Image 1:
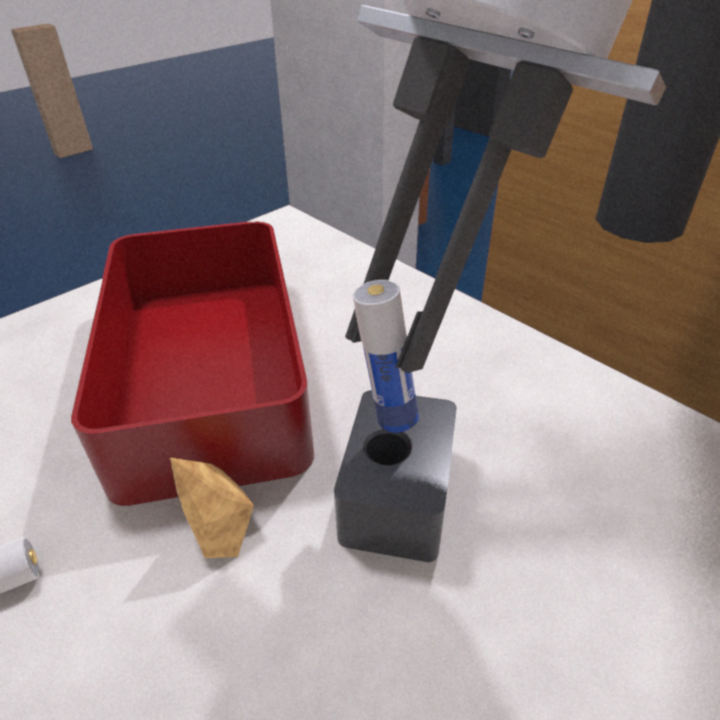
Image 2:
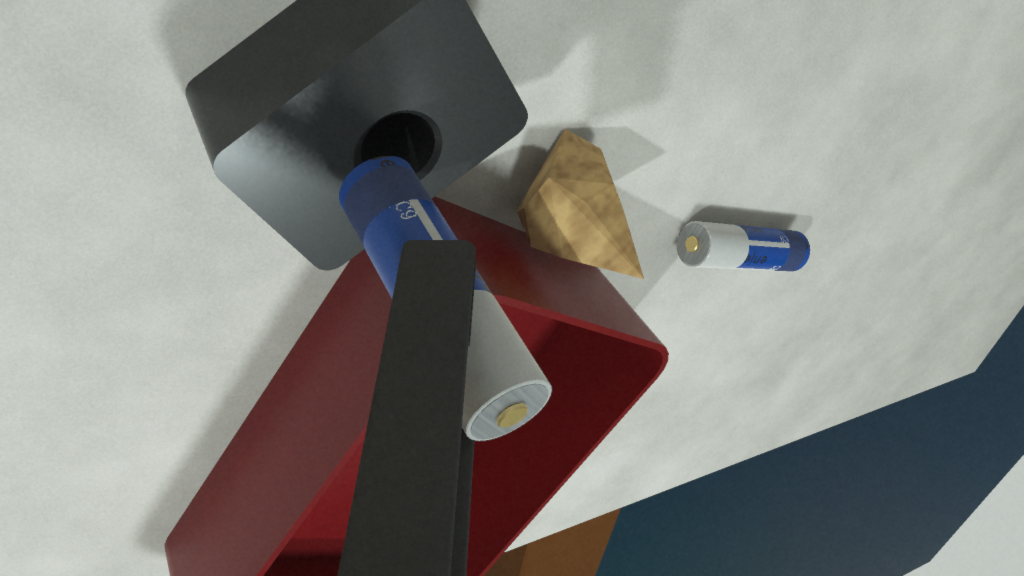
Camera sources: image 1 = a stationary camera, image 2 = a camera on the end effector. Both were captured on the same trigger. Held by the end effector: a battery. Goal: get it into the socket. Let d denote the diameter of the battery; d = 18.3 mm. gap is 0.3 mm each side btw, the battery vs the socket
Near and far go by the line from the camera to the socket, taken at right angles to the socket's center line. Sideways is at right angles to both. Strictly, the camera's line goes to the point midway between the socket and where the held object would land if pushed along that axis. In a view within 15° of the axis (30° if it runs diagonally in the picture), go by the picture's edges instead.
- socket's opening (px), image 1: (387, 446)
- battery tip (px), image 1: (398, 418)
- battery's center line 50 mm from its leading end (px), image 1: (381, 324)
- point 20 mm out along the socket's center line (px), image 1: (388, 414)
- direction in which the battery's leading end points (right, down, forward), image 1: [0.17, 0.80, 0.58]
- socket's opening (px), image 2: (400, 151)
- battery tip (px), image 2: (376, 186)
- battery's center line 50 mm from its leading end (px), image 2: (474, 351)
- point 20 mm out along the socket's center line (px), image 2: (432, 196)
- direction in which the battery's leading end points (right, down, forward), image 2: [-0.48, -0.72, 0.51]
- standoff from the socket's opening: 9.2 mm
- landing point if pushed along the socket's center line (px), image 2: (363, 165)
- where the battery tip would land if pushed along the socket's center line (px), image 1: (397, 432)

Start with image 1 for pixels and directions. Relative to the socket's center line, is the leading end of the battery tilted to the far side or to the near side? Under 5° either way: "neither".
neither

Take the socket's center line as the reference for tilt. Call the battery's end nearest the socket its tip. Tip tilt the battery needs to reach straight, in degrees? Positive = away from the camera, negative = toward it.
+4°

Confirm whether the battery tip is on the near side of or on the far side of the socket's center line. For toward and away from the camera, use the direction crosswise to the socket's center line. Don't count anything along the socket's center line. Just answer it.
far side

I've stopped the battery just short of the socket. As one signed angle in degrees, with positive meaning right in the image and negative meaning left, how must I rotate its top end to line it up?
9°

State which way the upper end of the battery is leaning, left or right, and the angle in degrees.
Left, 9 degrees

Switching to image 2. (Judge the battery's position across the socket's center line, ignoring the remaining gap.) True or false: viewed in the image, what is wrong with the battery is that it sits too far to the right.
False

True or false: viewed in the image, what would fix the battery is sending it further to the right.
True
